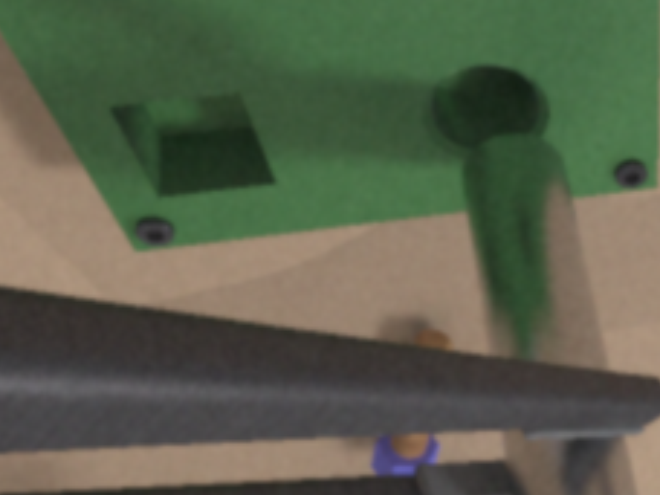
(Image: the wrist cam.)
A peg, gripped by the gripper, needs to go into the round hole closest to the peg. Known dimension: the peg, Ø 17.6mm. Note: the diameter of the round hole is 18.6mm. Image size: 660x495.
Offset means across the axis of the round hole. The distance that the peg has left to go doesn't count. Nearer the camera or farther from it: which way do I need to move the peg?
Nearer the camera.

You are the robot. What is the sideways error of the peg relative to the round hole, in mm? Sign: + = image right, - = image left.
+2.9 mm
